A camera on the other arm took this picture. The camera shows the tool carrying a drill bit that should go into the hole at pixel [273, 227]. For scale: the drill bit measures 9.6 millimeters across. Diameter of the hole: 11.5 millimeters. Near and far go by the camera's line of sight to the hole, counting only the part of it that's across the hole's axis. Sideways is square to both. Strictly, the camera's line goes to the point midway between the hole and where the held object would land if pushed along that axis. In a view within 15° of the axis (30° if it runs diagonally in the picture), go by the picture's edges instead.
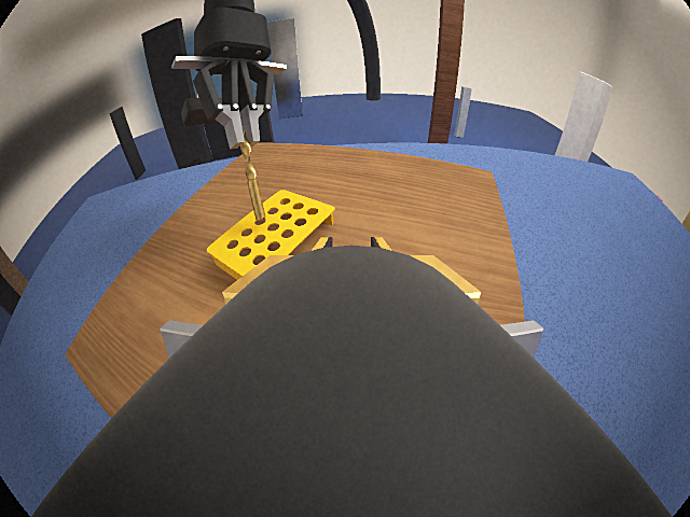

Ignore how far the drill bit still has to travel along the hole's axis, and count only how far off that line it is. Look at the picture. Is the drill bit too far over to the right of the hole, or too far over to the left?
left
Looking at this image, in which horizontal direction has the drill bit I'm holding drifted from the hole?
To the left.
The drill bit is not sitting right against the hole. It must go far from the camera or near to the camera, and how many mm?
Near to the camera, by 5 mm.
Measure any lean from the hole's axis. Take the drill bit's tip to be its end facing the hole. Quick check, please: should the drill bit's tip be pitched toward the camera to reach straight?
No
